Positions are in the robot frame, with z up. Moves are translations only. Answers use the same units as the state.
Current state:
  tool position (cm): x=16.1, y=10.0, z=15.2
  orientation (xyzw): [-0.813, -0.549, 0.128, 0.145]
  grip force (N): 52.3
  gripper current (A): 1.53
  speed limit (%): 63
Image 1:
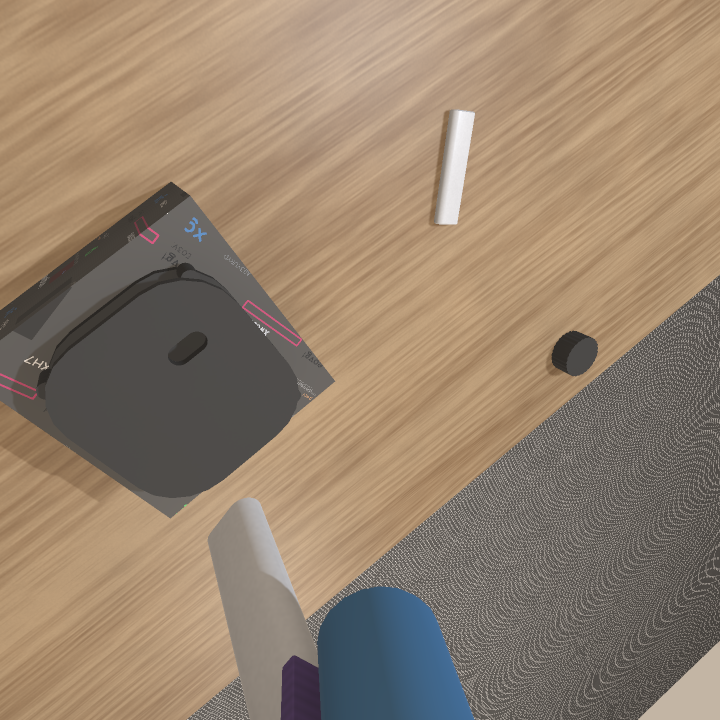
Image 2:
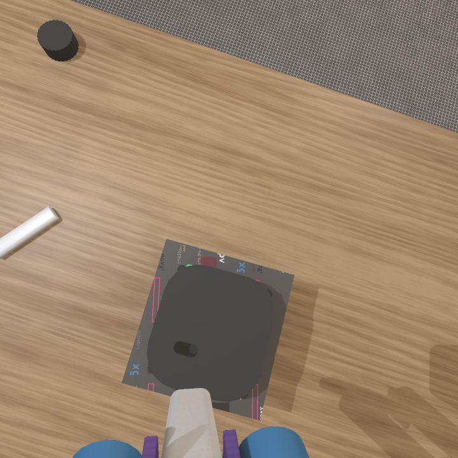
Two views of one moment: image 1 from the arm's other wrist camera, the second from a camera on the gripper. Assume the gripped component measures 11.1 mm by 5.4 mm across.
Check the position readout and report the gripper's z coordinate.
15.2

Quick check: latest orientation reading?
[-0.813, -0.549, 0.128, 0.145]
